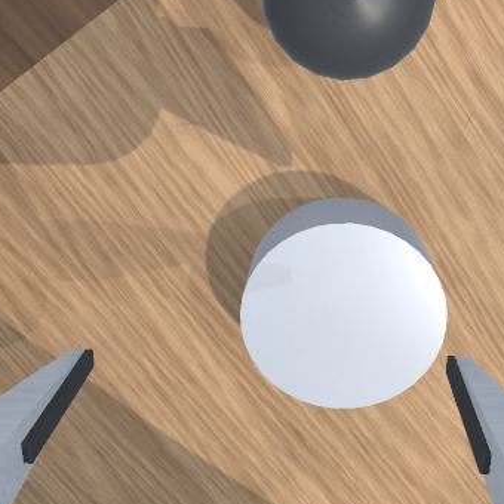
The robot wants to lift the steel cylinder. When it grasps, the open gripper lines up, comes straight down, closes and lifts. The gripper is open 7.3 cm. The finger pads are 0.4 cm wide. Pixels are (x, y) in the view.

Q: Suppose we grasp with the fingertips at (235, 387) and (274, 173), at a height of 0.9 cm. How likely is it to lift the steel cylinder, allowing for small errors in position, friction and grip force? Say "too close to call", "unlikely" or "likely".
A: unlikely
